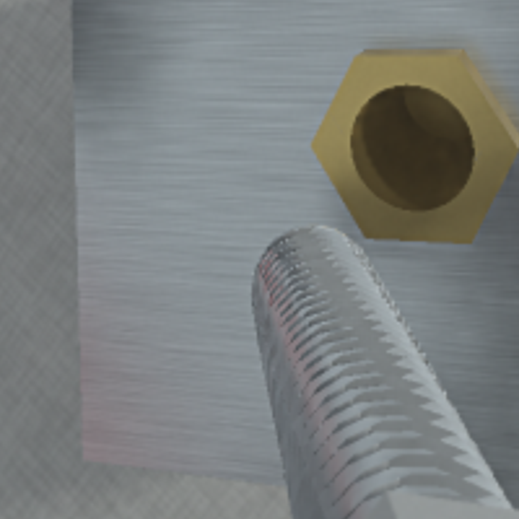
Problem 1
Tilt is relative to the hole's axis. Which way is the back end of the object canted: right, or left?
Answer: It's canted right.
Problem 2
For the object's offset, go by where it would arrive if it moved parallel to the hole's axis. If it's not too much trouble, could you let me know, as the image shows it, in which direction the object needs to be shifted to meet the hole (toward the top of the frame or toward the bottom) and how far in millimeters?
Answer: Toward the top of the frame, 19 mm
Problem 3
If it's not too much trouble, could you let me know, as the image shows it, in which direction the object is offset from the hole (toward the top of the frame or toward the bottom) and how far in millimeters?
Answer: Toward the bottom of the frame, 19 mm
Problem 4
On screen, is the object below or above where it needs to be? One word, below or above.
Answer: below
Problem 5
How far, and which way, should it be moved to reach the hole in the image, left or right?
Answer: 13 mm right
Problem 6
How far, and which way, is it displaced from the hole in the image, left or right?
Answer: 13 mm left
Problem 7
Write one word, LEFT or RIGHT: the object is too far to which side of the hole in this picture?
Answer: LEFT
